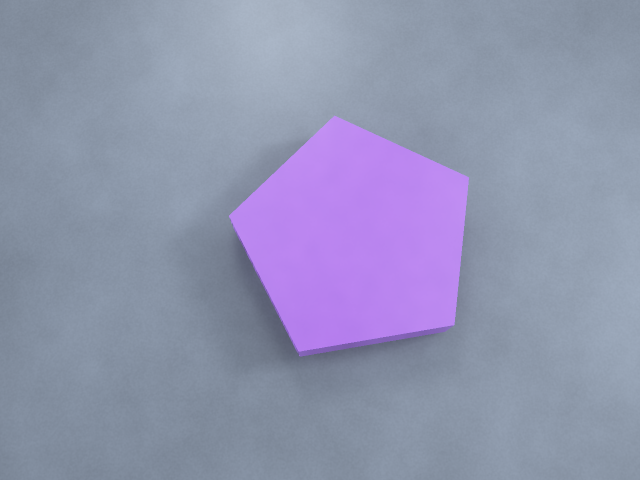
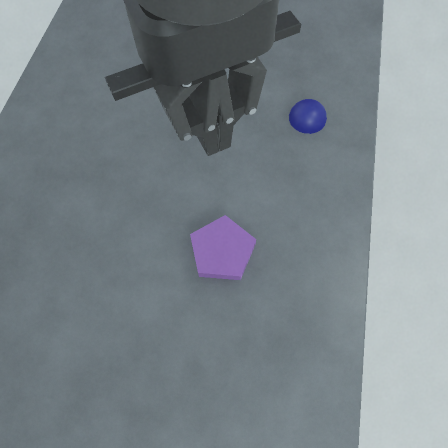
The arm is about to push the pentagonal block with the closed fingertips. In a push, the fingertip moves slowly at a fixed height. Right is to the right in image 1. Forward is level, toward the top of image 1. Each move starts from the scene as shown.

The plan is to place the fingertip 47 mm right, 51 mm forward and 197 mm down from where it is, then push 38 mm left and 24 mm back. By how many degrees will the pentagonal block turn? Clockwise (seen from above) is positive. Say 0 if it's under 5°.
-16

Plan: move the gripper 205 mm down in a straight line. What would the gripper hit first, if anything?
The pentagonal block

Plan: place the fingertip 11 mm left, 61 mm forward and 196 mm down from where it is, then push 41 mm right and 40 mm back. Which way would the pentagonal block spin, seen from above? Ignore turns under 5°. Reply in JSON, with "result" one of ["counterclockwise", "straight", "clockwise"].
{"result": "clockwise"}

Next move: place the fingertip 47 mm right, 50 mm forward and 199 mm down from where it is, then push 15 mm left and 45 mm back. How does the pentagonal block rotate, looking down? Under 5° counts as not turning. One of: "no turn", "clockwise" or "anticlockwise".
clockwise

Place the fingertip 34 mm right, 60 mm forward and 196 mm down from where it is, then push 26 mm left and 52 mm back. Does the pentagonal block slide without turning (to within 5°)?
Yes

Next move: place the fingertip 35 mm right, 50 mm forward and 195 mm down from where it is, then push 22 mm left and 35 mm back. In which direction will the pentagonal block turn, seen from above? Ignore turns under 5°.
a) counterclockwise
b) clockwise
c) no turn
c

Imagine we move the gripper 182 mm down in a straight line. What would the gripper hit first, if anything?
Nothing
